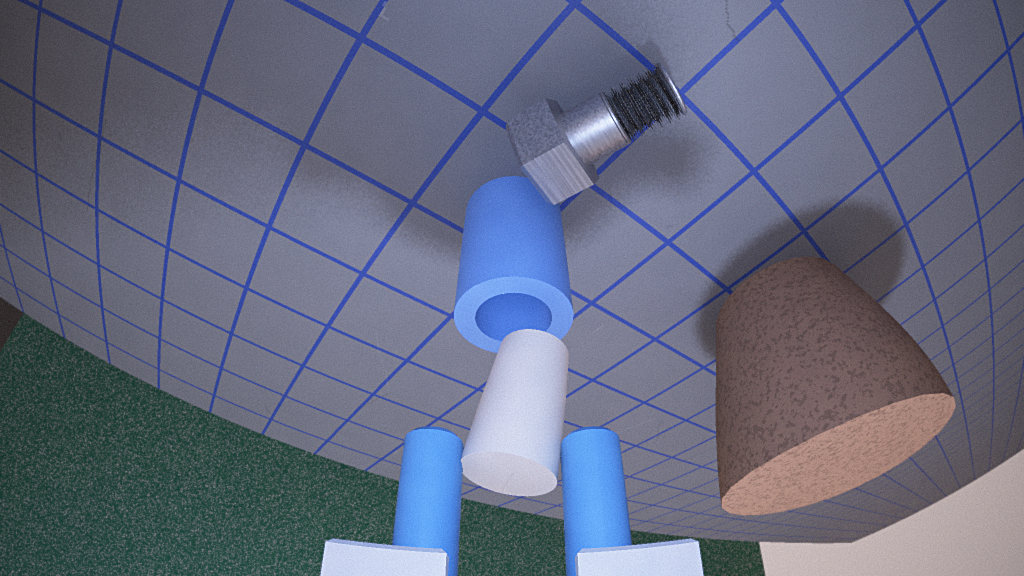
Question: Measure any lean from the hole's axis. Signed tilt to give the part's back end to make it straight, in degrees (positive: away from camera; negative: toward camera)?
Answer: +4°
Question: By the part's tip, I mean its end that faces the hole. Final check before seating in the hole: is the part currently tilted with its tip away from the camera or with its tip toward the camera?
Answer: It is tilted with its tip 4° away from the camera.
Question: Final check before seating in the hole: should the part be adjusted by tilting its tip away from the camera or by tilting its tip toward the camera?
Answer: It should be adjusted by tilting its tip 4° toward the camera.
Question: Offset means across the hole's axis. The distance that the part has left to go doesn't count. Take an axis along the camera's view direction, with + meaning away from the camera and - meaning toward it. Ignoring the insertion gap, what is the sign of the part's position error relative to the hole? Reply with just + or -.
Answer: +
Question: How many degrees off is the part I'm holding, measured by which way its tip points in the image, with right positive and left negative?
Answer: 11°
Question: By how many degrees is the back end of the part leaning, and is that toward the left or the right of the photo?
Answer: 11°, toward the left.
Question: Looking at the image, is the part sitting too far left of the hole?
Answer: No
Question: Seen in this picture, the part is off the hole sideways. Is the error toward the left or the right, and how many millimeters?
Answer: Toward the right, 5 mm
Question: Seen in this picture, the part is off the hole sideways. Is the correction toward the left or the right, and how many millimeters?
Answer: Toward the left, 5 mm
